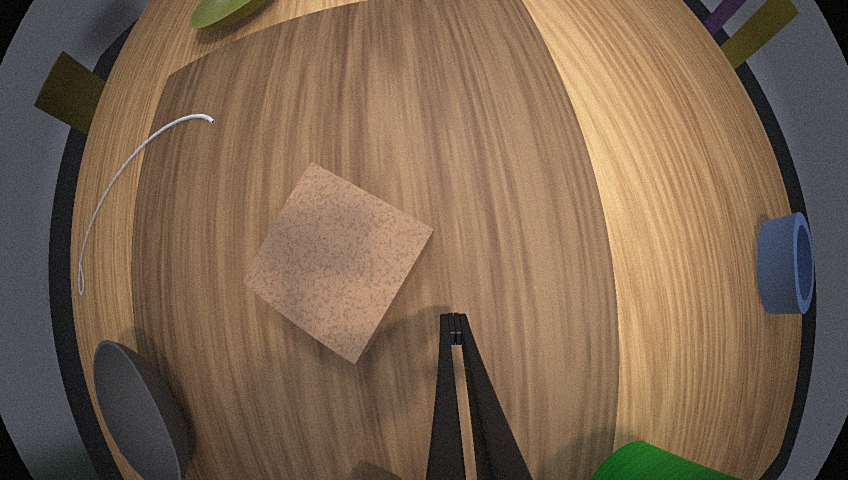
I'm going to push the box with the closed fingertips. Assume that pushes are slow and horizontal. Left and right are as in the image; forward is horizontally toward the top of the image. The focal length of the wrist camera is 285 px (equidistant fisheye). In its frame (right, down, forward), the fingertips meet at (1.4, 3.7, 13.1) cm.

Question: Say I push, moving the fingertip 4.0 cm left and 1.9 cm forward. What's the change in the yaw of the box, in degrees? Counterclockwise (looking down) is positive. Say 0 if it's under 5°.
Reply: 0

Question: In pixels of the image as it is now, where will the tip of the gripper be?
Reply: (368, 277)

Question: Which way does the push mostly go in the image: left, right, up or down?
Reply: left

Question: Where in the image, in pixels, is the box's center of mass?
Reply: (338, 260)
